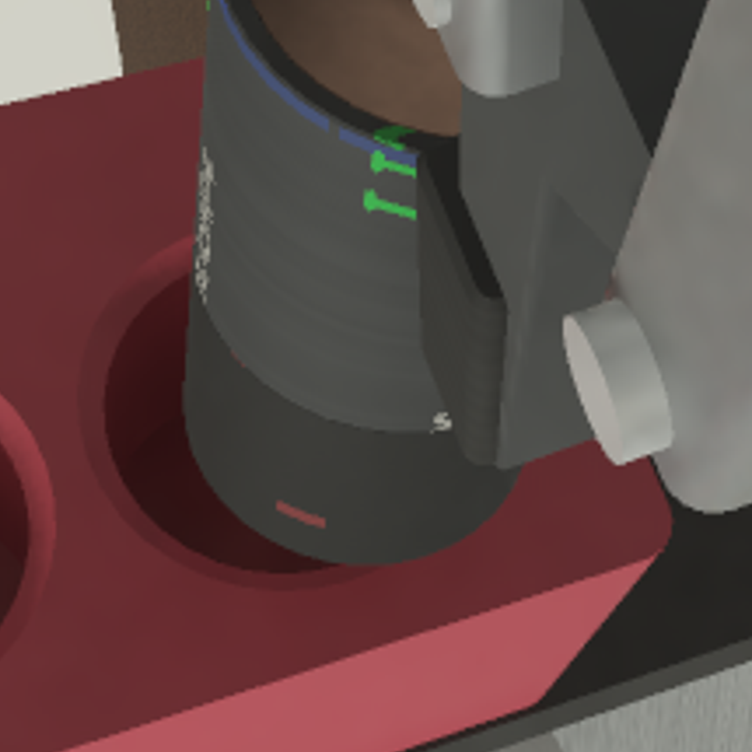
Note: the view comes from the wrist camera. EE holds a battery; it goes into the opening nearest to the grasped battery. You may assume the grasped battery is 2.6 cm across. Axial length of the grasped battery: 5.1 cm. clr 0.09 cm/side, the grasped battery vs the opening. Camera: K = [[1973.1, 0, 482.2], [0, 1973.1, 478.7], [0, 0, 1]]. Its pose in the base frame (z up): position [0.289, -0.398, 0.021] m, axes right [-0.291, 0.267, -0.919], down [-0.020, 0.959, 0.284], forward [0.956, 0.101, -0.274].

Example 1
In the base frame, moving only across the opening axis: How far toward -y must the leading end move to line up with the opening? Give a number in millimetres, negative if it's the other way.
5.3
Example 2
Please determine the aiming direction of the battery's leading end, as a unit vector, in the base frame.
[0.88, 0.47, 0.04]
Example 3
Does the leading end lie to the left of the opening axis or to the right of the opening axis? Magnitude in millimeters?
5.9 mm right
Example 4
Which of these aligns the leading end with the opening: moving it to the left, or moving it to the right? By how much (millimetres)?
5.9 mm left
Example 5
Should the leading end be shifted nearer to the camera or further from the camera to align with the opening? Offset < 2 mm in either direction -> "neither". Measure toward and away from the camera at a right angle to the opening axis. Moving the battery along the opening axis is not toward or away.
further
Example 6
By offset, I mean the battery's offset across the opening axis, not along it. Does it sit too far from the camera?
No.
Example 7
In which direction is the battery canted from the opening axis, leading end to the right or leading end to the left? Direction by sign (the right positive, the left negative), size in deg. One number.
1
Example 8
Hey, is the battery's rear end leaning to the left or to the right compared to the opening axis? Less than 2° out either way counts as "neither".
neither
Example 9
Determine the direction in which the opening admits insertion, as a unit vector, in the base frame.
[0.93, 0.38, 0.00]
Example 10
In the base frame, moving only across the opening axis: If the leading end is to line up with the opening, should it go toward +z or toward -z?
+z
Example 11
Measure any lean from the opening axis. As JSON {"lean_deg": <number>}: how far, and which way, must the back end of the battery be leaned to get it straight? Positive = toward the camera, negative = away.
{"lean_deg": 6}
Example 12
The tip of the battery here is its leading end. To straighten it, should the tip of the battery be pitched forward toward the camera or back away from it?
The tip should be pitched back away from the camera.
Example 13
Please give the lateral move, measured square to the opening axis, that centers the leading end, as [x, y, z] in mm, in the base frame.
[2.2, -5.3, 3.4]
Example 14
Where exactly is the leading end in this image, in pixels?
(359, 408)
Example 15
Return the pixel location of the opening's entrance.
(281, 399)
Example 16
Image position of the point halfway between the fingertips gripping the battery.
(443, 98)
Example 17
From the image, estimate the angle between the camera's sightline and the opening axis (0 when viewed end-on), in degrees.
23
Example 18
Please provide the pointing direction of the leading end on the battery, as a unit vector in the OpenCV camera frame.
[-0.16, 0.44, 0.88]
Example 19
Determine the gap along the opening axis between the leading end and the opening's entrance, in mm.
8.9
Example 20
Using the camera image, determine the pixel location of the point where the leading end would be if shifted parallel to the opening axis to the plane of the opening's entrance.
(346, 451)
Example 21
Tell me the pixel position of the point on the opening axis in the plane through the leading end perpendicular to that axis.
(290, 353)
